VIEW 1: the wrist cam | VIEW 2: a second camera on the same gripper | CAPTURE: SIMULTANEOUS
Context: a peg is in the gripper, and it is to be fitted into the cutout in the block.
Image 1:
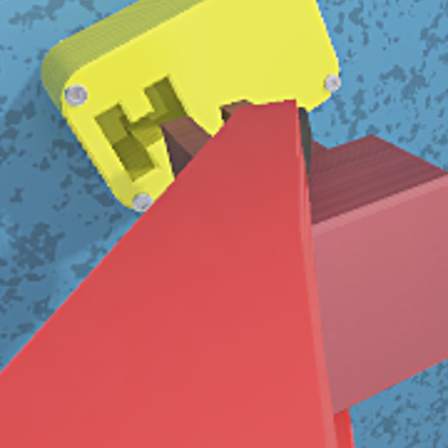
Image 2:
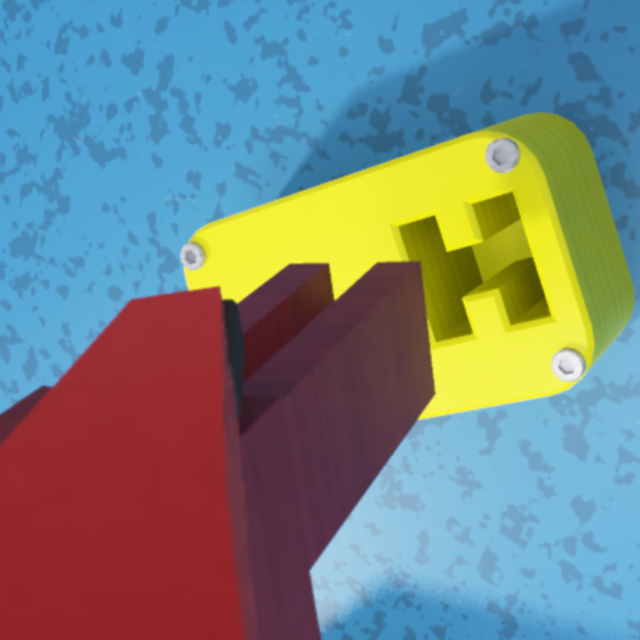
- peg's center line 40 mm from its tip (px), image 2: [254, 438]
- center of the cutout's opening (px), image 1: [150, 130]
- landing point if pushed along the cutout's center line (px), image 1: [172, 116]
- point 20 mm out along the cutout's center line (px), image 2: [429, 298]

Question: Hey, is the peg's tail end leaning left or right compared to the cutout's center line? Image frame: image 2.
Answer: right

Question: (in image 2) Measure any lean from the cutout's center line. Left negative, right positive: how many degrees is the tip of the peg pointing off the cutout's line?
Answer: -5°
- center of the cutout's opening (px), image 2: [470, 271]
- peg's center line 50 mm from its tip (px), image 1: [288, 221]

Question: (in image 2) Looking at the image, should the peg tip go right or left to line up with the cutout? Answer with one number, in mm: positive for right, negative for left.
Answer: +6.9

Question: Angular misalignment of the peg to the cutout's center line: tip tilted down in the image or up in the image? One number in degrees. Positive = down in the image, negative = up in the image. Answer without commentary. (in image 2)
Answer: -5

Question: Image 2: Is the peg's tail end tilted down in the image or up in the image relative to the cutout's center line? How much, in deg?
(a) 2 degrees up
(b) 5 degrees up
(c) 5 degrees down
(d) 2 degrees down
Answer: c
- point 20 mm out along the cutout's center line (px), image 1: [173, 153]
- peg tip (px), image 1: [213, 151]

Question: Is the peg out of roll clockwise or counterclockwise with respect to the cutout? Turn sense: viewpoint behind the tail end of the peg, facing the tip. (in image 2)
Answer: clockwise
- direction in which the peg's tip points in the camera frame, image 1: [-0.44, -0.22, 0.87]
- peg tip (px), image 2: [362, 327]
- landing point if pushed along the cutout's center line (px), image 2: [434, 282]

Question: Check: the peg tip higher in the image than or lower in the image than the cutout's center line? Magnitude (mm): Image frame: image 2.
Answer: lower, 3.2 mm

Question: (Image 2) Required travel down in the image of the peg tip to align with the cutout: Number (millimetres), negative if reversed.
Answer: -3.2

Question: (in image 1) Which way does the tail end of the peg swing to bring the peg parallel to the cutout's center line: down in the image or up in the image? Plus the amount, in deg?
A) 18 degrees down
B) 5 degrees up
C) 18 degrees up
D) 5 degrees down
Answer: D

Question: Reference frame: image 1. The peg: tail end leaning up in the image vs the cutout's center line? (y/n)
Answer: yes

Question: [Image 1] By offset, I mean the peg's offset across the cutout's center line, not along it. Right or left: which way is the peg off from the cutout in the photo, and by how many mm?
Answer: Right, 6.9 mm

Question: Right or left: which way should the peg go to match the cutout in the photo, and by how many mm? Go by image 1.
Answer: Left, 6.9 mm
